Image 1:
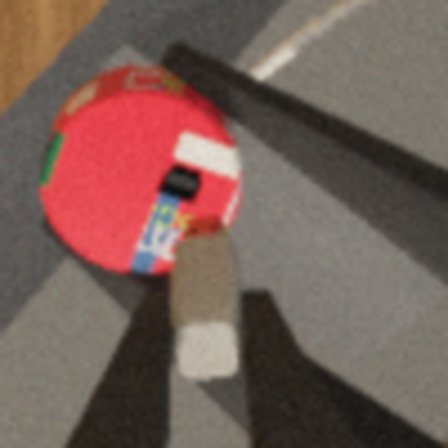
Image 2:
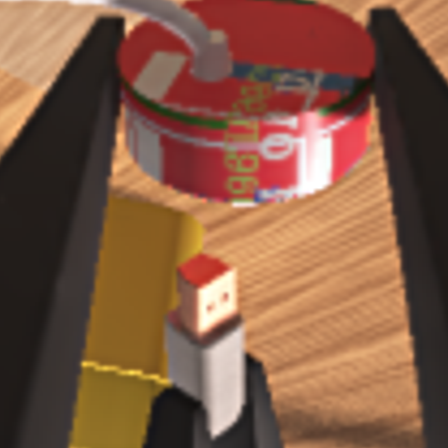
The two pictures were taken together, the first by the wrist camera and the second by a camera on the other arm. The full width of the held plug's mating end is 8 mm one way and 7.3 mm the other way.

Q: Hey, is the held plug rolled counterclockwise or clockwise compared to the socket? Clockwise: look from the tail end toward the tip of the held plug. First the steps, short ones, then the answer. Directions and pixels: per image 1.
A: Across its tip, its midline runs from (184, 236) to (227, 230)
Matched to the socket, that would run from (186, 226) to (226, 240)
So it's rolled about 29° counterclockwise
Answer: Counterclockwise
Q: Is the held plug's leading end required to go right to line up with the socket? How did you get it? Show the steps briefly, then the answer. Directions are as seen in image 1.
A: Tip at (206, 233), socket at (181, 182)
Gap along the axis ≈ 21.5 mm
Pushed straight in, it lands at (204, 186)
Its miss has a component of 23.0 px right
Scale that way ≈ 4.91 px/mm
Offset = 23.0 / 4.91 = 4.7 mm
Answer: No
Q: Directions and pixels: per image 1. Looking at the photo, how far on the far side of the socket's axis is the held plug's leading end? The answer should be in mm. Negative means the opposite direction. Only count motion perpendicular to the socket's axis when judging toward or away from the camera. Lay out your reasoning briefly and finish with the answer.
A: Image 1: tip at (206, 233), socket at (181, 182)
Image 2: tip at (202, 268), socket at (213, 153)
Let g be the gap along the axis, d the offset away from image 1's camera, and s the offset to the right in image 1
s ≈ 4.7 mm
In image 1 it looks 9.3 mm out along the axis: 0.41 g + 0.91 d - 0.02 s = 9.3
In image 2 it looks 19.9 mm out along the axis: 0.82 g + 0.37 d + 0.45 s = 19.9
Solving: g = 21.4 mm, d = 0.7 mm
Answer: 0.7
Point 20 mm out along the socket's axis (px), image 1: (180, 226)
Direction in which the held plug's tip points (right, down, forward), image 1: [0.12, -0.44, 0.89]
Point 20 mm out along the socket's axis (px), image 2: (215, 246)
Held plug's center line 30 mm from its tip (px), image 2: (206, 384)
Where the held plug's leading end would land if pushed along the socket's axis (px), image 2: (199, 169)
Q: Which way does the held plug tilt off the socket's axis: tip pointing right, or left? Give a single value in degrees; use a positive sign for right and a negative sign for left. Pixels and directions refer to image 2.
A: -1
